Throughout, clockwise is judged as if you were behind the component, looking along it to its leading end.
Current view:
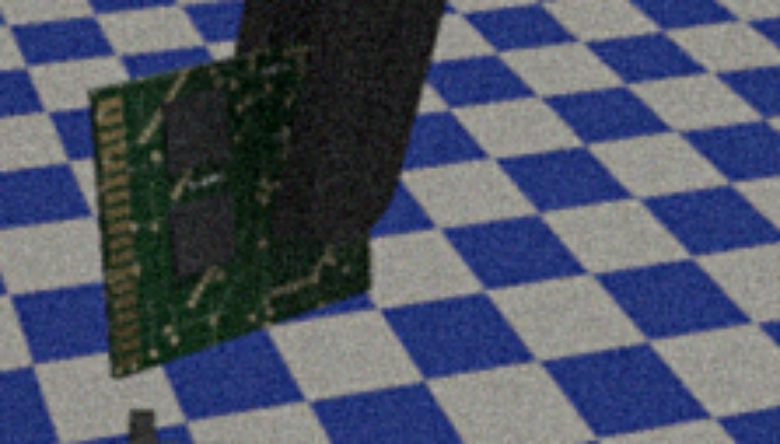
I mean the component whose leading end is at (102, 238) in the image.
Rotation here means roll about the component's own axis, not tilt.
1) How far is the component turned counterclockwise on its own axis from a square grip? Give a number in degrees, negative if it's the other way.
-15
